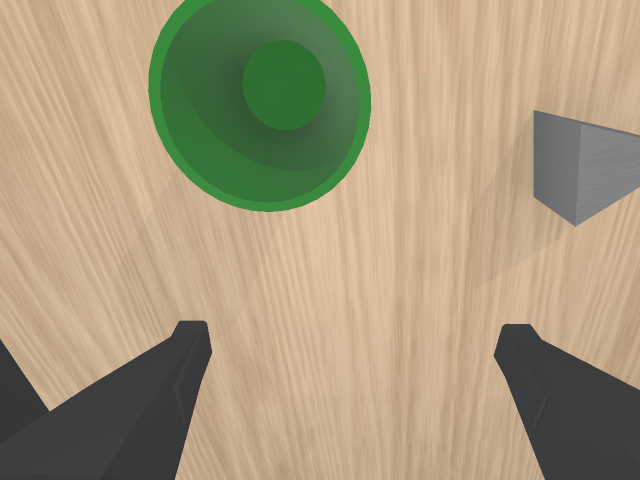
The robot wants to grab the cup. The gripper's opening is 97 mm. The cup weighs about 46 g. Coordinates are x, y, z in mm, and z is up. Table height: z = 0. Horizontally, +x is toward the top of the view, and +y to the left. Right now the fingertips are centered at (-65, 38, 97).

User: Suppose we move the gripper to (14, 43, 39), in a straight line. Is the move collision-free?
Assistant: No.

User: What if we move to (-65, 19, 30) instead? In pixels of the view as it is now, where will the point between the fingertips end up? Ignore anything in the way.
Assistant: (383, 245)

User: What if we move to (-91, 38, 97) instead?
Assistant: (351, 392)

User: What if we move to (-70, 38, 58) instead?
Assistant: (348, 284)

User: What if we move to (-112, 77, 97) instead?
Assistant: (250, 427)
